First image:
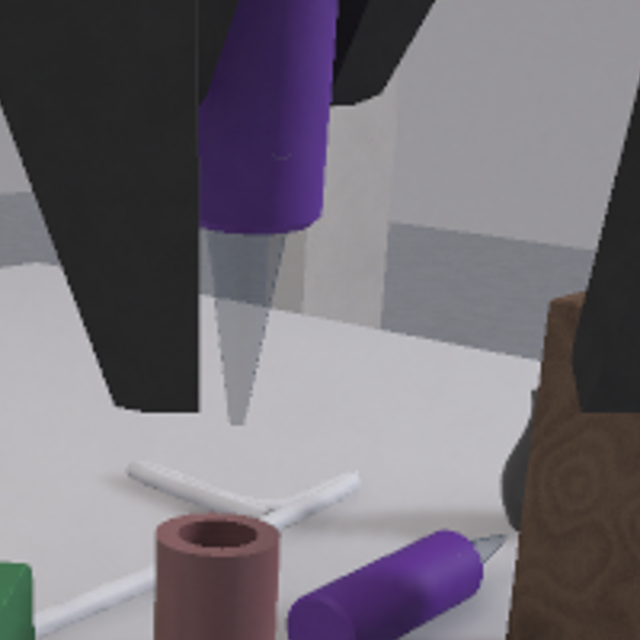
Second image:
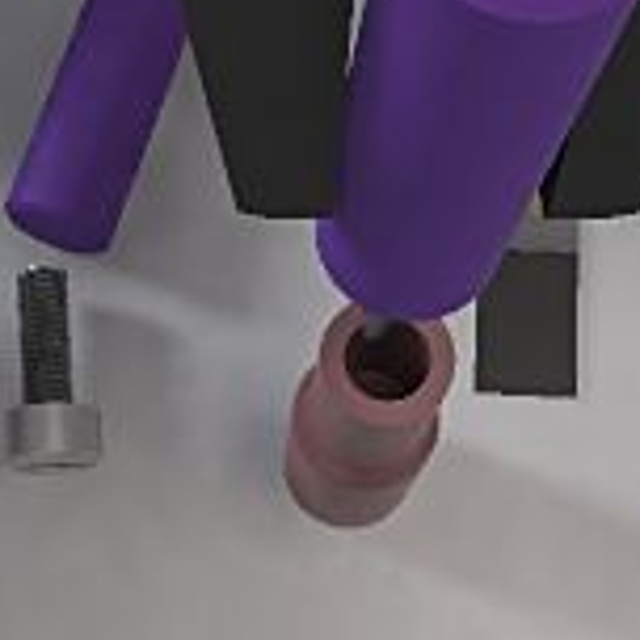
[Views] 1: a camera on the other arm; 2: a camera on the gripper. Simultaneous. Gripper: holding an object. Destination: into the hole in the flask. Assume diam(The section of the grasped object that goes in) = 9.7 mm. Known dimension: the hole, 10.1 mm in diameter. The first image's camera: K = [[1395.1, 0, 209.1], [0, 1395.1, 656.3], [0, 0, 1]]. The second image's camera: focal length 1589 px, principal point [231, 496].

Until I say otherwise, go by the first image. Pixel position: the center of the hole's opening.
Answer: [217, 533]

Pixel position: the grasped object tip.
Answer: [236, 422]

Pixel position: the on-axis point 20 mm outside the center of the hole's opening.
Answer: [223, 375]

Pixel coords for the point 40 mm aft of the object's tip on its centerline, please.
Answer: [254, 70]

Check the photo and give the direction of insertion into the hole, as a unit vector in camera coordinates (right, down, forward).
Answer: [-0.03, 0.90, 0.43]

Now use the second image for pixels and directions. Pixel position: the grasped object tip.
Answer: [372, 330]

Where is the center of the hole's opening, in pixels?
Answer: [387, 358]

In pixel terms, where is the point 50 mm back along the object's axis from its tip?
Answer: [456, 102]

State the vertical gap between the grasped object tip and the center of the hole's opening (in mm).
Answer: 14 mm

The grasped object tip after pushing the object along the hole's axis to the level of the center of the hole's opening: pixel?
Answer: [362, 364]

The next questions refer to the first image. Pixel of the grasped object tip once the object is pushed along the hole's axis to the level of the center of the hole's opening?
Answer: [232, 527]

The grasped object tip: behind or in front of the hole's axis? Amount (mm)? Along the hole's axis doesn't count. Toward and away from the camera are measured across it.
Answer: Behind, 2 mm

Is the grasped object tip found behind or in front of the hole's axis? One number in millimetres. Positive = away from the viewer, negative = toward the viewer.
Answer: 2

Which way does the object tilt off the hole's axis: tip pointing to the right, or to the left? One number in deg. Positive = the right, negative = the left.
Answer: -1

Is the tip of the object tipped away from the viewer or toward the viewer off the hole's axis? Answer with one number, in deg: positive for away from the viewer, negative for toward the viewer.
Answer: 5
